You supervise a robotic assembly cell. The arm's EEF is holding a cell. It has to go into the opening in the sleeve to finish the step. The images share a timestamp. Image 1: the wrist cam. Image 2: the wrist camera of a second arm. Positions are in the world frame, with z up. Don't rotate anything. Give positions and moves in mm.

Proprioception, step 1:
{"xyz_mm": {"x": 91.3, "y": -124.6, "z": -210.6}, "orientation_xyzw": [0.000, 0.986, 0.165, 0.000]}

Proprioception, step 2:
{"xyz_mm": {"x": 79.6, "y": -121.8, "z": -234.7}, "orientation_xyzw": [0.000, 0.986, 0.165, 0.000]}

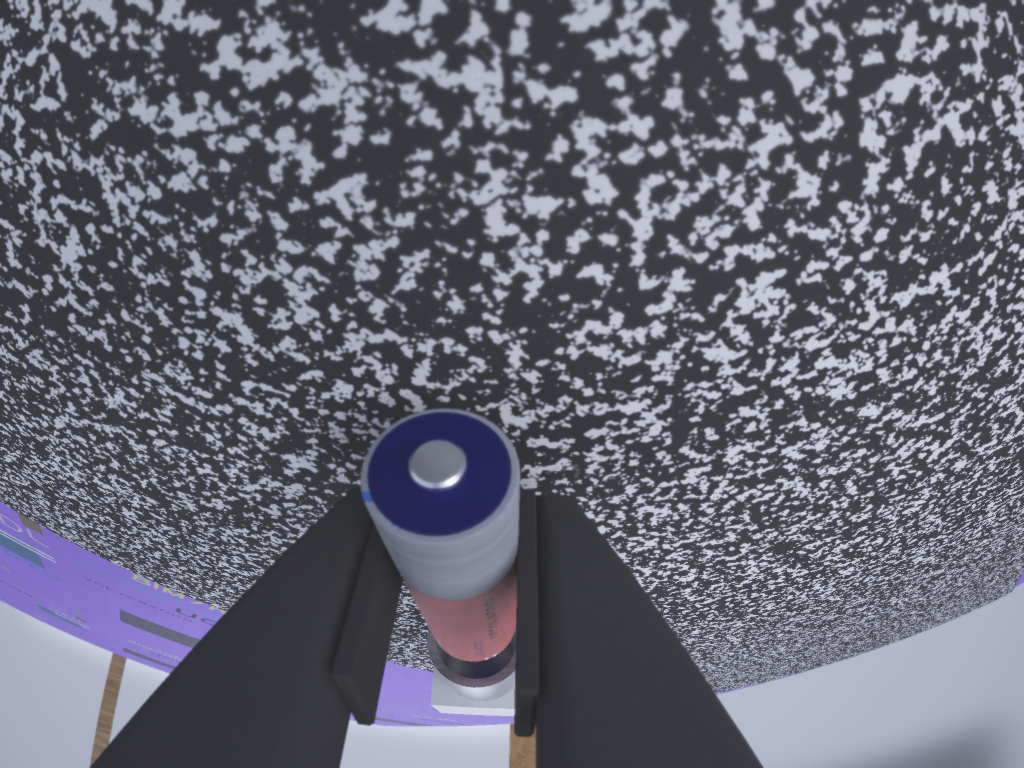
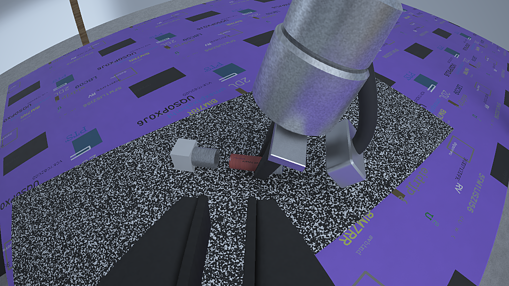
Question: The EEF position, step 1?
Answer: {"x": 91.3, "y": -124.6, "z": -210.6}
